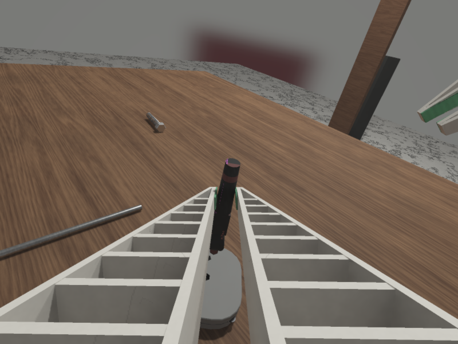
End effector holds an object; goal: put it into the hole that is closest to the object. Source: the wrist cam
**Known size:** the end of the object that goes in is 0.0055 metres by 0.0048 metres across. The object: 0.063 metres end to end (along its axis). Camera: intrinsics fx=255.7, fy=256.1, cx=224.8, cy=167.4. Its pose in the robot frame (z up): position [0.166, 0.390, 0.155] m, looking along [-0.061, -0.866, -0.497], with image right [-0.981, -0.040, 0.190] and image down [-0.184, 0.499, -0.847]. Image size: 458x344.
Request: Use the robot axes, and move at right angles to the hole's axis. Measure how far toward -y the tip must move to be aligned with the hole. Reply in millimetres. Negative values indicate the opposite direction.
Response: 0.3

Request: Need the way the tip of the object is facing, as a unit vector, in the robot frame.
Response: [-0.02, -0.01, -1.00]

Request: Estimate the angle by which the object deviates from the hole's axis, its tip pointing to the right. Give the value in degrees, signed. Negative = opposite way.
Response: 1

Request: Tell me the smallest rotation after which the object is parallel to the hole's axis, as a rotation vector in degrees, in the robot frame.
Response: [1, -1, 0]

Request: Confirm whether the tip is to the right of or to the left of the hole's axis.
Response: Right

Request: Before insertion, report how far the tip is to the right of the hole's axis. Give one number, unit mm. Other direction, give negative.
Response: 1.4

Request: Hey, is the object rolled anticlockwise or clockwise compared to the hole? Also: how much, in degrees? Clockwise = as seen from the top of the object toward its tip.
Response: Hard to tell from this view: somewhere between 14 degrees clockwise and 18 degrees anticlockwise. I'd look again from closer, or from another side.

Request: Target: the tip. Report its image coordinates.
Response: (213, 251)

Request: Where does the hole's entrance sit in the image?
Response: (205, 276)

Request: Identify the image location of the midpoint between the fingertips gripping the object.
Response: (226, 192)

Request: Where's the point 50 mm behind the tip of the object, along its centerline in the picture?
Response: (228, 184)

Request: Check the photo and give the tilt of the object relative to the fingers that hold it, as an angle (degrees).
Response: 69 degrees

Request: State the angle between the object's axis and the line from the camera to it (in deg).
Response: 41 degrees

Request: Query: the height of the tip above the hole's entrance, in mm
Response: 24.3 mm

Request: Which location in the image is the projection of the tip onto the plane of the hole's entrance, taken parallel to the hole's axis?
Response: (207, 277)
